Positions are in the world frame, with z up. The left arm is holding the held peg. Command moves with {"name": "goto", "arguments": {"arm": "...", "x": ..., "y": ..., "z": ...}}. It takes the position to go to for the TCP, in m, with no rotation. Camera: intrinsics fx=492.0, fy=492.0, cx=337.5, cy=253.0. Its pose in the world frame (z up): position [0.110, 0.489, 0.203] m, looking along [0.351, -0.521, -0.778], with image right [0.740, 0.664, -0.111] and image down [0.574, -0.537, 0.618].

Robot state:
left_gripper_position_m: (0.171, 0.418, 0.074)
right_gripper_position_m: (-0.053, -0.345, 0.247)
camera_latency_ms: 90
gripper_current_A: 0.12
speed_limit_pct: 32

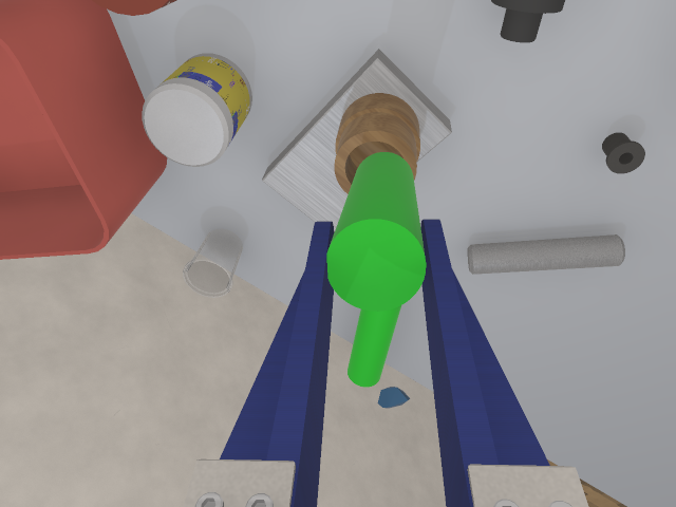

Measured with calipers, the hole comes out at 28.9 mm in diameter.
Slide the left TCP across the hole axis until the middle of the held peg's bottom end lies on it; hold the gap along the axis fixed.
{"name": "goto", "arguments": {"arm": "left", "x": 0.166, "y": 0.417, "z": 0.074}}
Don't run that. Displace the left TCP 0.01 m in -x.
{"name": "goto", "arguments": {"arm": "left", "x": 0.161, "y": 0.418, "z": 0.074}}
